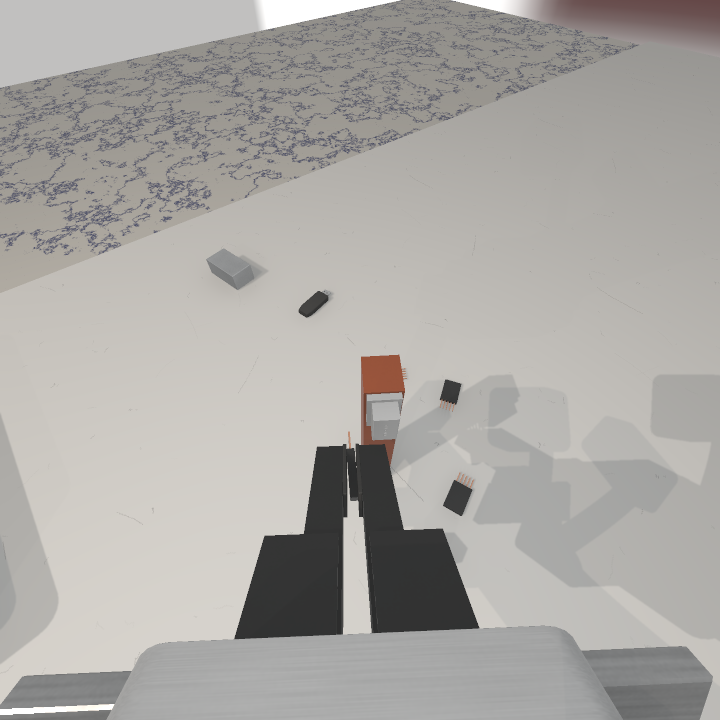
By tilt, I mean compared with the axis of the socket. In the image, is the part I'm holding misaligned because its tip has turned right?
No
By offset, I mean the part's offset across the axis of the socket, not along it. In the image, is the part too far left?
Yes
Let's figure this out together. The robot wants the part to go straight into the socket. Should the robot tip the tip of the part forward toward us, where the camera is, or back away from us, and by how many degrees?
Back away from us, 8 degrees.
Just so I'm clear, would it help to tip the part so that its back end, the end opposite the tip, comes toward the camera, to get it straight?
Yes
